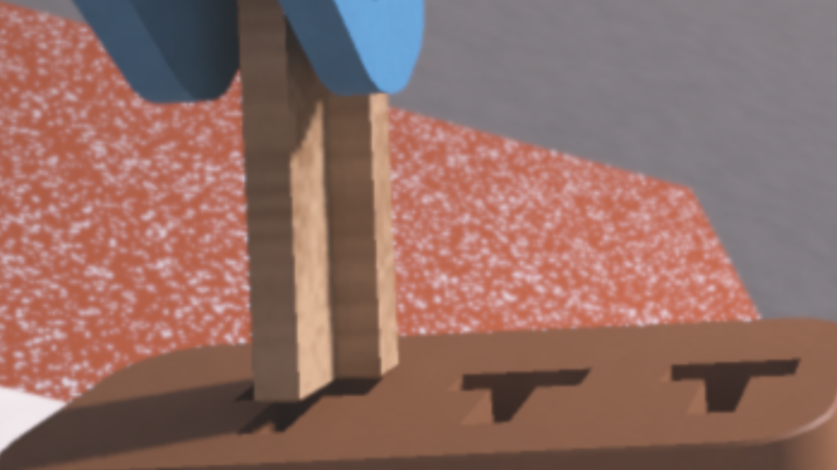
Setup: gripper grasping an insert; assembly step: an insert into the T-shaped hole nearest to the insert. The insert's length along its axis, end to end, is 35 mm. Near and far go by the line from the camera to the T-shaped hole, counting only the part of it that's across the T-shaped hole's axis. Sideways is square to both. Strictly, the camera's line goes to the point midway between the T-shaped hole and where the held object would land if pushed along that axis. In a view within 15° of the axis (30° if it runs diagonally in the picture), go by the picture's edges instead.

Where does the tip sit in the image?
(307, 385)

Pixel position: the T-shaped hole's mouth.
(290, 406)

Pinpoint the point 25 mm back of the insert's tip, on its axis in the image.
(293, 44)

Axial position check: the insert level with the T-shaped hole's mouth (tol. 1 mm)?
Yes

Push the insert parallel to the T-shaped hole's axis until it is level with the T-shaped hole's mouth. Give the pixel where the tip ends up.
(308, 395)

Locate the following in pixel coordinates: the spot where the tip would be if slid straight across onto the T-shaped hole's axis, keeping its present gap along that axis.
(289, 396)

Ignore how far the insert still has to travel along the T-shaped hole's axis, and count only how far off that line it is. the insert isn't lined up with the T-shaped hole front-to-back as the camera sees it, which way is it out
back, away from the camera

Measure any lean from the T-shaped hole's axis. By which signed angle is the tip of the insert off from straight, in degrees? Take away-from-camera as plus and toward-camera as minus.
-6°
